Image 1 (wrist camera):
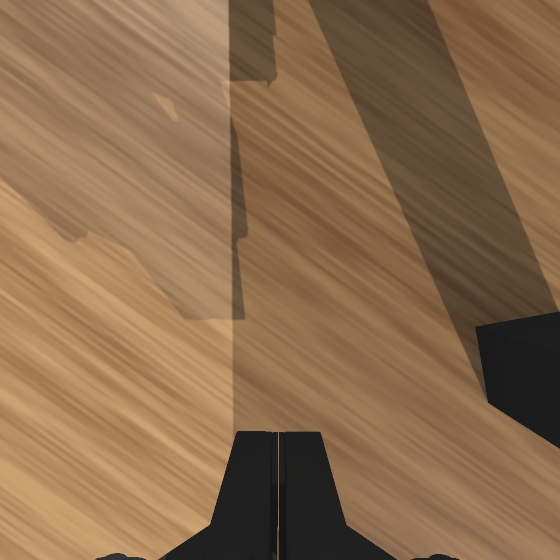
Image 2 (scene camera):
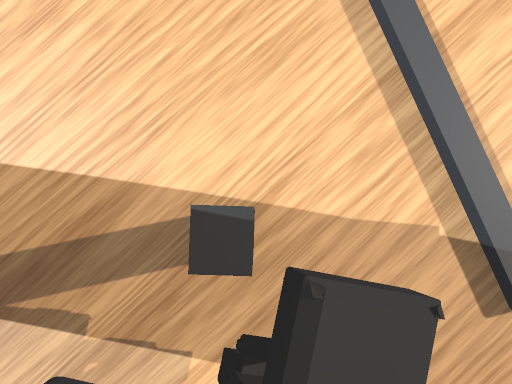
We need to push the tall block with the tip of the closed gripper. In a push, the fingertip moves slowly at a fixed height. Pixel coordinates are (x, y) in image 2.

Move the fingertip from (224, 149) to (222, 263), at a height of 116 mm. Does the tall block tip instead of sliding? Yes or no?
Yes
